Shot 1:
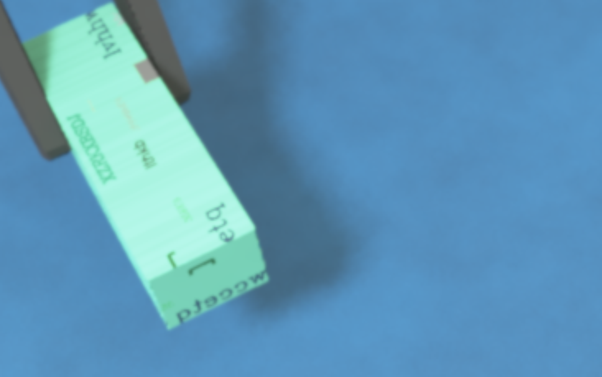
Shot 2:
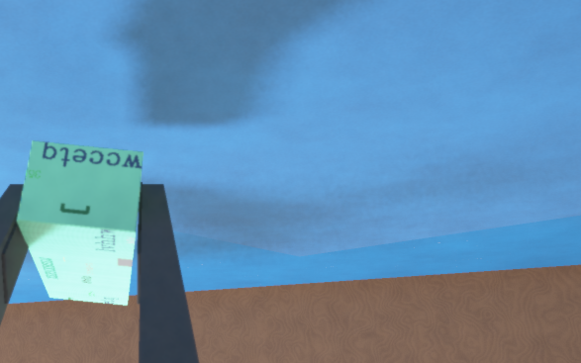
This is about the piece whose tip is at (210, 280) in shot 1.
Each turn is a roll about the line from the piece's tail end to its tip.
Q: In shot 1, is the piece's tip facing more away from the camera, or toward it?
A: Toward
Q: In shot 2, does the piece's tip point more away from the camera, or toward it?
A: Away
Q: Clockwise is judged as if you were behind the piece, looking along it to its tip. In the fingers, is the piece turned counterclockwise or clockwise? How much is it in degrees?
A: 5° clockwise
